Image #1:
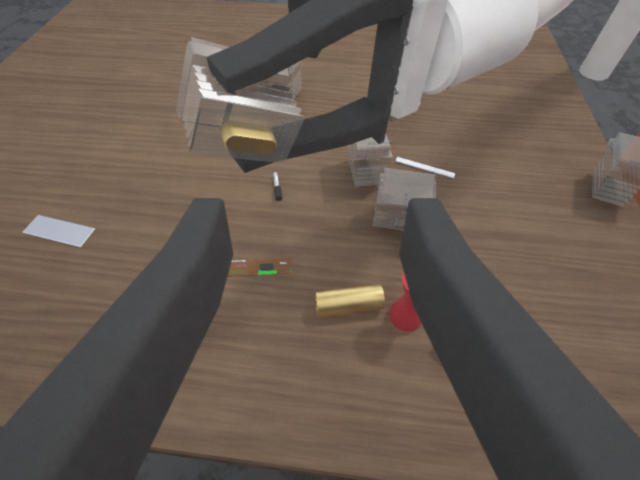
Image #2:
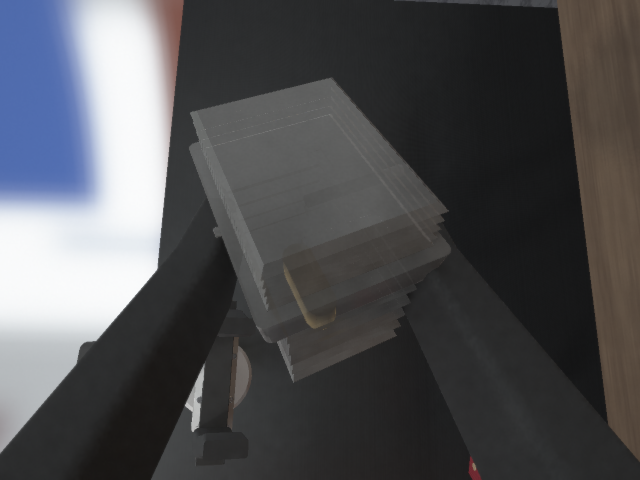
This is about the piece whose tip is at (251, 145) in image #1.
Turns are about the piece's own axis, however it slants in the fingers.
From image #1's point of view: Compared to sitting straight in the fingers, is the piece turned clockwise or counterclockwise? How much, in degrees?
clockwise, 24 deg
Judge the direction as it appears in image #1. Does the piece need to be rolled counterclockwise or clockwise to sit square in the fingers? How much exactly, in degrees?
counterclockwise, 24 deg
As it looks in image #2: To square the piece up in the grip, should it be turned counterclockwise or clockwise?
clockwise
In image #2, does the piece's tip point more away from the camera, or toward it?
away
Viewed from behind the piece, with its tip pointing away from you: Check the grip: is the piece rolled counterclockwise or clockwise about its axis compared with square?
counterclockwise
